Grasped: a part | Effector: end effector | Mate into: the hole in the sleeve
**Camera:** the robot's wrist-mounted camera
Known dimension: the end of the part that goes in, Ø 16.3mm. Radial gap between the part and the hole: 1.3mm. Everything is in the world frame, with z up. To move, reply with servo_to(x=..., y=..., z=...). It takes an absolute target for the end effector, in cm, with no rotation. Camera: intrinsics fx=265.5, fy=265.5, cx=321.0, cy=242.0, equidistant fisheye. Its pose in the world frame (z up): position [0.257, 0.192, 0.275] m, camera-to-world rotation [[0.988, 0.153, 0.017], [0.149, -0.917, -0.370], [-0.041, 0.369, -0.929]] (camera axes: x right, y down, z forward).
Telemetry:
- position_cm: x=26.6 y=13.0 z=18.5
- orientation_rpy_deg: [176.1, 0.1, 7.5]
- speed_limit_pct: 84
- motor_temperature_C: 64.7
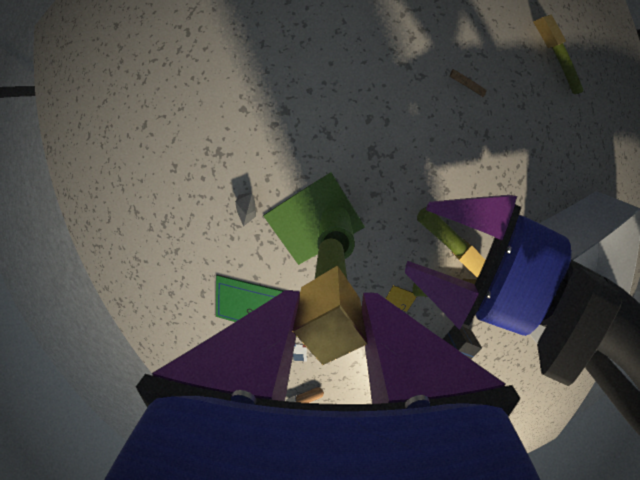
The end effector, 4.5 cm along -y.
servo_to(x=26.6, y=8.5, z=18.5)
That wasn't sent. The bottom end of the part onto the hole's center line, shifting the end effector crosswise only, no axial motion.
servo_to(x=27.0, y=12.9, z=18.5)
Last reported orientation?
[176.1, 0.1, 7.5]
